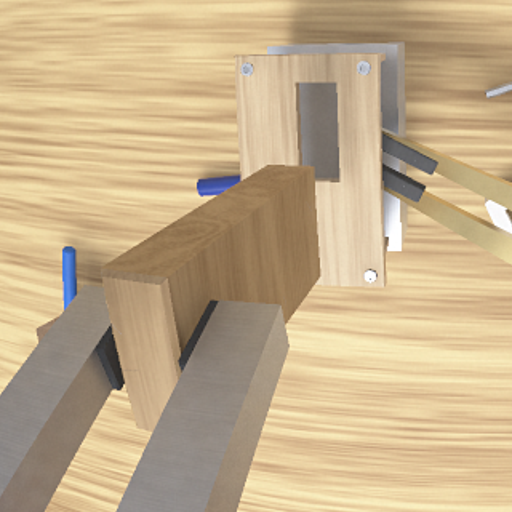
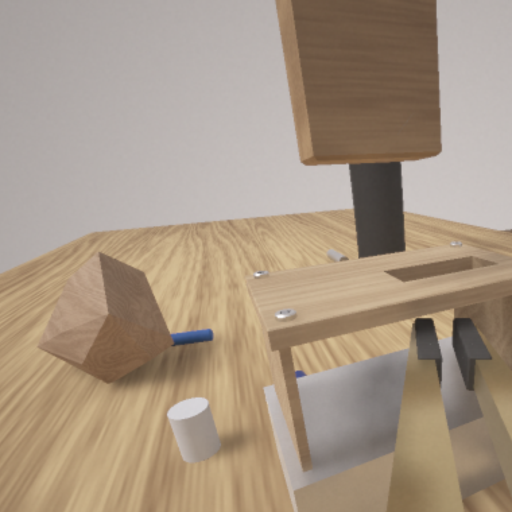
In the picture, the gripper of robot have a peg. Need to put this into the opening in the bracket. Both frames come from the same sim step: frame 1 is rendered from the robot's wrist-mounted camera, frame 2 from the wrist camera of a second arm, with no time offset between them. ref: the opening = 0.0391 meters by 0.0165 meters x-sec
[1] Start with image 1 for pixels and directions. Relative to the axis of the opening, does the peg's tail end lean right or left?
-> left
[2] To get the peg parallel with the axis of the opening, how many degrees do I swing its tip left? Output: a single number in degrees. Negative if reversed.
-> 4
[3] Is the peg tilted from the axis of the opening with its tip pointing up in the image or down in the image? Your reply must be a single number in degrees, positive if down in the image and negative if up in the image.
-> 0
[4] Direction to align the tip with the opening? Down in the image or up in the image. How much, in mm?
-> 23.9 mm up
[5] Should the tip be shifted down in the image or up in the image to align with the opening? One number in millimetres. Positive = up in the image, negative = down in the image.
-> 23.9
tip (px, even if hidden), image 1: (295, 220)
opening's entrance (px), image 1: (317, 132)
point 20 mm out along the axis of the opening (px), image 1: (304, 142)
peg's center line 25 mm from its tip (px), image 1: (269, 245)
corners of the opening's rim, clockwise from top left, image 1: (295, 82), (336, 82), (340, 182), (299, 181)
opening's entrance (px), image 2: (441, 267)
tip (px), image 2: (372, 160)
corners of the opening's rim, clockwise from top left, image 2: (383, 271), (472, 255), (499, 264), (403, 282)
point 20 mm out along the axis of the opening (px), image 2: (441, 210)
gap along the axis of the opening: 36.2 mm
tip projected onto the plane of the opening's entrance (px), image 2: (380, 278)
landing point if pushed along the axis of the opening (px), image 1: (319, 192)
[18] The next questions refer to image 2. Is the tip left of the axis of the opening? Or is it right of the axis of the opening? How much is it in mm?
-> 21.4 mm left
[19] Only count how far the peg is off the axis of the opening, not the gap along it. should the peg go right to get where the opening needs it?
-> yes
